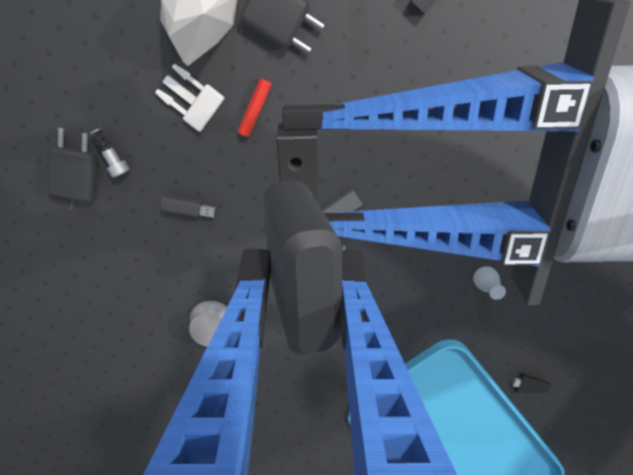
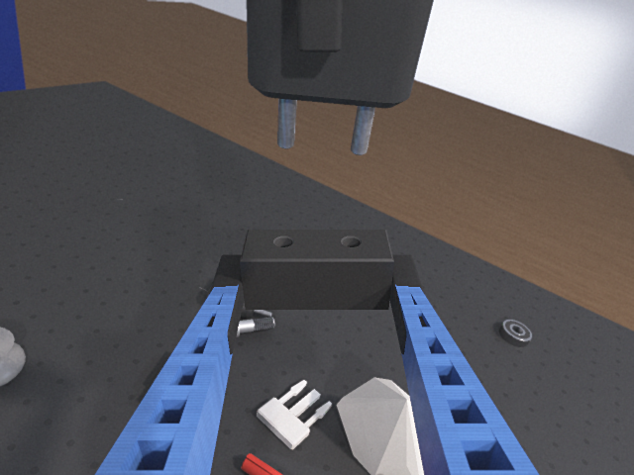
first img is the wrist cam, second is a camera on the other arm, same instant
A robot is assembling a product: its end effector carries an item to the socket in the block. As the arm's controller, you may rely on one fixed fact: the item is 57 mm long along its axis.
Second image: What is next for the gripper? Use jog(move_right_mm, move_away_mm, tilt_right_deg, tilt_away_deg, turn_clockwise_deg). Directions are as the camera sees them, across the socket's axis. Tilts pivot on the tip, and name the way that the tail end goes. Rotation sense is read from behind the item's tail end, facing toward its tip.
jog(-1.2, -5.2, -5, 12, -1)
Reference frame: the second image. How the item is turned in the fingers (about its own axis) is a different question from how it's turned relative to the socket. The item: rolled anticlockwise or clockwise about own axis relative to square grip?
anticlockwise
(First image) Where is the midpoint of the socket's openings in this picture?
(296, 185)
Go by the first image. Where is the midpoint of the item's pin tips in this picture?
(280, 214)
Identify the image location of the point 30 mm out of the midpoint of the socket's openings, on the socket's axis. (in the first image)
(295, 222)
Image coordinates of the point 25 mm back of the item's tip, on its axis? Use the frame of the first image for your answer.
(293, 245)
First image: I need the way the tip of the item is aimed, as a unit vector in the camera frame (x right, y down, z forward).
[-0.22, -0.43, 0.87]
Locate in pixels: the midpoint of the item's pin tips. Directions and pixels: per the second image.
(322, 148)
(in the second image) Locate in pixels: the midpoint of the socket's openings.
(317, 241)
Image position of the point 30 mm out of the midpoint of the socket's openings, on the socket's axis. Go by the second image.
(317, 139)
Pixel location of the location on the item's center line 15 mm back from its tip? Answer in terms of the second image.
(328, 95)
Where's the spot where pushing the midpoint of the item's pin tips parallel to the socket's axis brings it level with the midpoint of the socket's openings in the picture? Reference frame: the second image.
(321, 231)
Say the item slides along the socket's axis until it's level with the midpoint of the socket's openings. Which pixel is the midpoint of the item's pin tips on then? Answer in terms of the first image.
(283, 183)
